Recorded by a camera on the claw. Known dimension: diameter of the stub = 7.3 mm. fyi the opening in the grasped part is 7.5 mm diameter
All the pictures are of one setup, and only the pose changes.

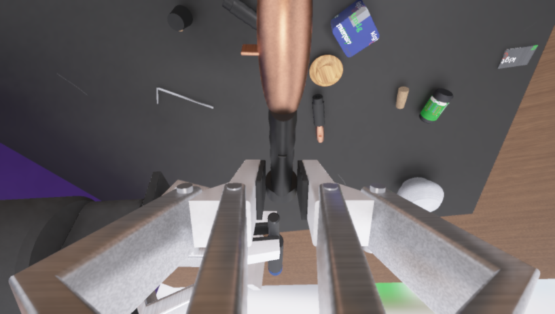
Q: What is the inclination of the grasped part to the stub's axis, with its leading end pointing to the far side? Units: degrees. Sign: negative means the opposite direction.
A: 0.0

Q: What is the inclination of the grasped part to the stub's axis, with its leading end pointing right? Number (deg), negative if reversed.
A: 0.0

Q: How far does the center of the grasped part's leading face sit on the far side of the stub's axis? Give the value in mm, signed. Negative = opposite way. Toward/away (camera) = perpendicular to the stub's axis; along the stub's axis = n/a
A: 2.5
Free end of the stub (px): x=273, y=217

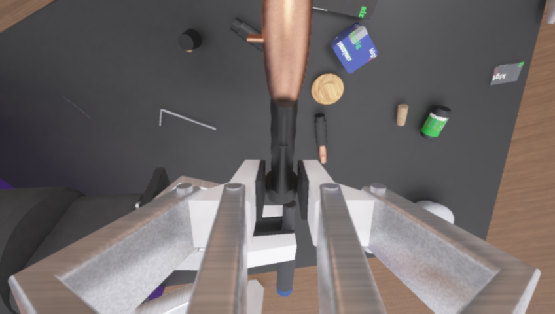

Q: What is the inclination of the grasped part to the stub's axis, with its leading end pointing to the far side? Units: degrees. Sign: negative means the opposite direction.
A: 3.3

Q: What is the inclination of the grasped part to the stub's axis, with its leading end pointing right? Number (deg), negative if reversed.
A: -0.5
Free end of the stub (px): x=289, y=203

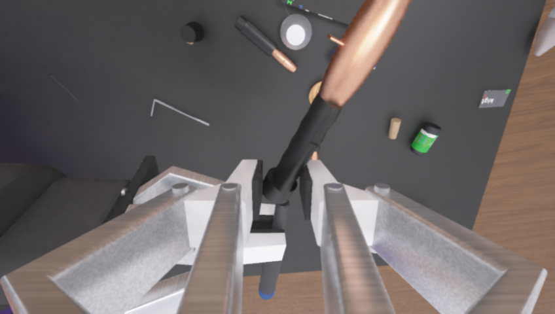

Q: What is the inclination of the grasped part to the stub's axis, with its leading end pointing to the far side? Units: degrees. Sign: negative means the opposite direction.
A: -2.6

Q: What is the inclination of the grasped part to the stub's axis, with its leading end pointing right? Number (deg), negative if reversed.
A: -16.6

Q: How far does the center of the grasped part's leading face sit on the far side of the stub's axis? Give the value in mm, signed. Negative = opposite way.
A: -0.9
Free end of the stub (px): x=282, y=201

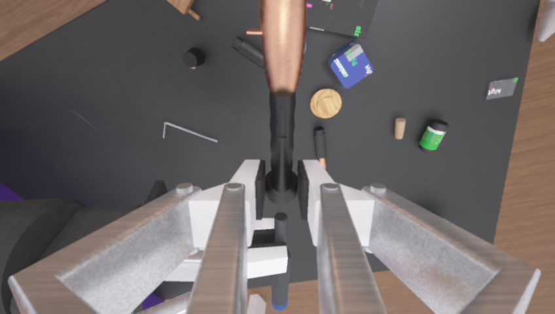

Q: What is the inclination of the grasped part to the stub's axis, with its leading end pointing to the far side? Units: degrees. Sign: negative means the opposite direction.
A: 0.0

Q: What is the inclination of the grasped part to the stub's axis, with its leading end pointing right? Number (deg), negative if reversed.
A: 0.0

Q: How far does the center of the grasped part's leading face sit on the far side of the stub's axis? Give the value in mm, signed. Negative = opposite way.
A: 0.0
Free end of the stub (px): x=280, y=216

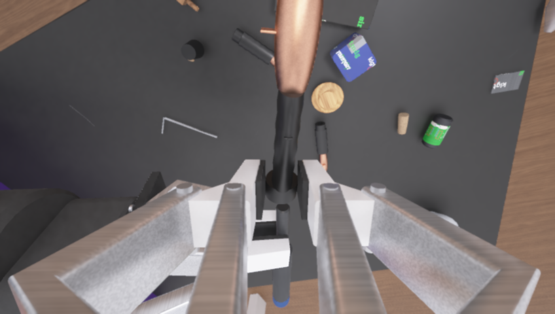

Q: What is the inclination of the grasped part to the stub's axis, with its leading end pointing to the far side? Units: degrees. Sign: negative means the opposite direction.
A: 0.1

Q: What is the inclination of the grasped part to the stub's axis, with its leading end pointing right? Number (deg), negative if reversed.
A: -3.7

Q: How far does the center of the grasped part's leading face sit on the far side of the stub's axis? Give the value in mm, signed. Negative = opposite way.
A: 1.2
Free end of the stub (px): x=283, y=206

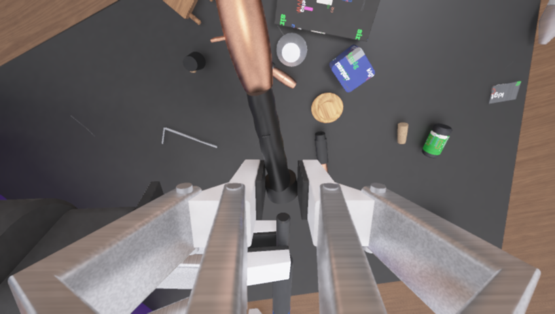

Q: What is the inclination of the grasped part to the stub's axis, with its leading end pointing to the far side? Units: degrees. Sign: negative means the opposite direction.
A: 0.7

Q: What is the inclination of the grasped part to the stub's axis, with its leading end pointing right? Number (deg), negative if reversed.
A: 10.4

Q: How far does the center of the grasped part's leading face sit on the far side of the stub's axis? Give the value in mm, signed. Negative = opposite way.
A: 4.6
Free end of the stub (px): x=283, y=216

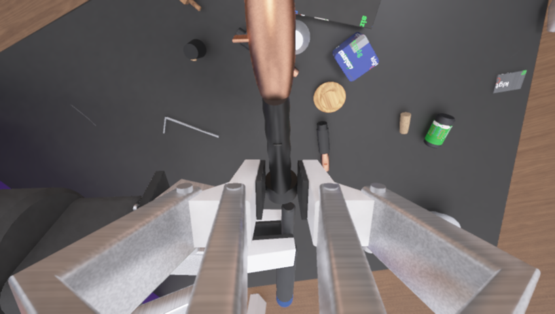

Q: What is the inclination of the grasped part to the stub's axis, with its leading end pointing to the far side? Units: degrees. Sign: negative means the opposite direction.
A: 5.2

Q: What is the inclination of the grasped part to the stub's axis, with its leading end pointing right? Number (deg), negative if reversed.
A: 2.8

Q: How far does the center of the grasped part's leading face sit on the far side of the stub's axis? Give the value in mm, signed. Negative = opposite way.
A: 1.9
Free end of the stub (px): x=288, y=206
